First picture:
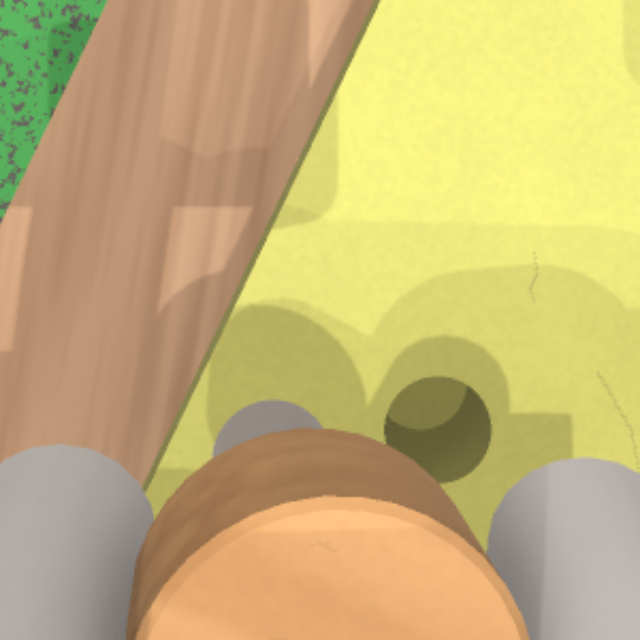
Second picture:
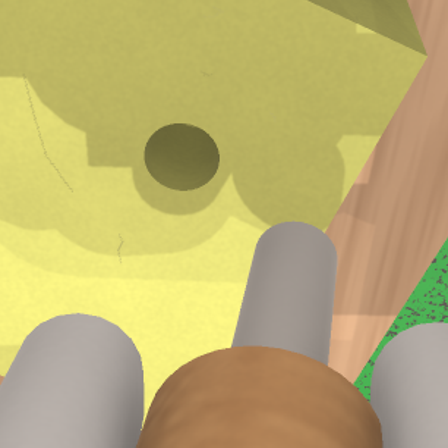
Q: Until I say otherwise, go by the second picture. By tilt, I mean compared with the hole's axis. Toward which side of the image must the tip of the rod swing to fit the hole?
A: Left
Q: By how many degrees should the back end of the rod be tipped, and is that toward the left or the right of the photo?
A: 6°, toward the right.
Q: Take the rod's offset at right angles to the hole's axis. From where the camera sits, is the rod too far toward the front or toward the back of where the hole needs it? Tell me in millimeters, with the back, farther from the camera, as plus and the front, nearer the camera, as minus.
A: +1.0 mm
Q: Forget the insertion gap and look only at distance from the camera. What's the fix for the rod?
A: Move it toward the camera.
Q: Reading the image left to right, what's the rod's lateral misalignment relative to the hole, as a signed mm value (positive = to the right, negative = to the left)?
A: +15.0 mm
